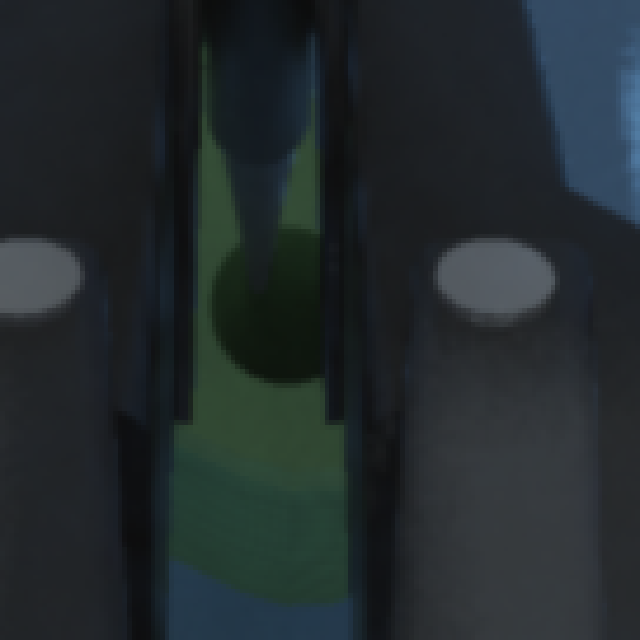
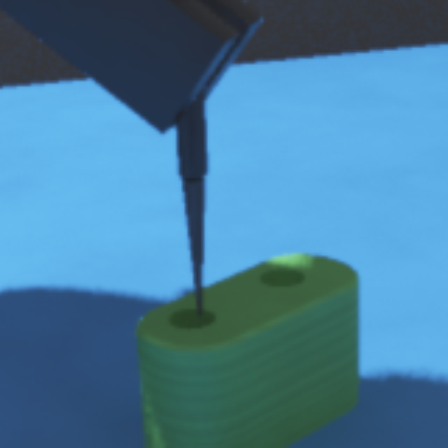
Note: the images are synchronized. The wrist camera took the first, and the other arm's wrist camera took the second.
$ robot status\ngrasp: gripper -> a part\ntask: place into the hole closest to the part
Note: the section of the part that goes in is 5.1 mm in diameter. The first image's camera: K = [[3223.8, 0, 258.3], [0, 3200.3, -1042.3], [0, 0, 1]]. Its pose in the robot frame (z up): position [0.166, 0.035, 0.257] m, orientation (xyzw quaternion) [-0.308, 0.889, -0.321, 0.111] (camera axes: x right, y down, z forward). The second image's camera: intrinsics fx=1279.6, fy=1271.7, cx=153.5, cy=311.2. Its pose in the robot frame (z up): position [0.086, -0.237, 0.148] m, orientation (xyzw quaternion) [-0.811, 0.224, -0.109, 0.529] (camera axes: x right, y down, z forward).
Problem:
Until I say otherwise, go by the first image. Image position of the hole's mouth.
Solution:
[287, 304]
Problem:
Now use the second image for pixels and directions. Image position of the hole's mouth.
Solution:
[191, 318]
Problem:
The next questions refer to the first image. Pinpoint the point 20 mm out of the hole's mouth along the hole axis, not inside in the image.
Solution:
[289, 204]
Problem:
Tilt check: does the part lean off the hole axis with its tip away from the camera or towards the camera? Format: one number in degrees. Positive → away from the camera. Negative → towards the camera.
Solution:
0
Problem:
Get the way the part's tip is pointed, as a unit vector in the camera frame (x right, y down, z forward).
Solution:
[0.00, 0.64, 0.77]
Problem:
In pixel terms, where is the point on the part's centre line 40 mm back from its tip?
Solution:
[258, 64]
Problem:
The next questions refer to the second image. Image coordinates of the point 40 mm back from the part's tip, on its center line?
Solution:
[191, 136]
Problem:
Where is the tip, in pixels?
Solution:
[199, 314]
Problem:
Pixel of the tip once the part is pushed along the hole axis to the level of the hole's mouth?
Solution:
[200, 315]
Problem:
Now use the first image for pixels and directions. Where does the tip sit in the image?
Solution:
[258, 285]
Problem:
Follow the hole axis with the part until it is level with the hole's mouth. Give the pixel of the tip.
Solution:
[258, 286]
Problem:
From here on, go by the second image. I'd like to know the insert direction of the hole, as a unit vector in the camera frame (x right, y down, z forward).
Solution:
[0.06, 0.91, 0.42]
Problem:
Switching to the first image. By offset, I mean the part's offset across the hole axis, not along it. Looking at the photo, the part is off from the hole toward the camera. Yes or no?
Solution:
No
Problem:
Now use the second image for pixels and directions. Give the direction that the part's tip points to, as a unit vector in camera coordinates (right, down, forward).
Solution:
[0.06, 0.91, 0.42]
